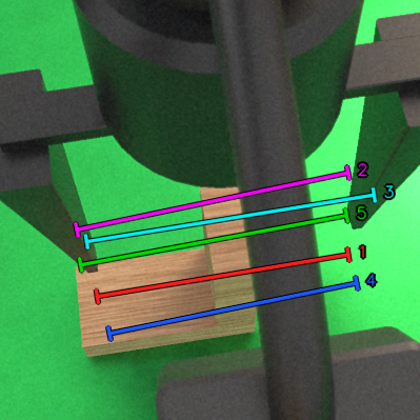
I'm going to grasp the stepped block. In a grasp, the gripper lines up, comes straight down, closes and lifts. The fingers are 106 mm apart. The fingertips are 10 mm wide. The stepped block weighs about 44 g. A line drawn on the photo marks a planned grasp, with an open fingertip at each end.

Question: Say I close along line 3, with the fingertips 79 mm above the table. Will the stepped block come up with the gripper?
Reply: No.
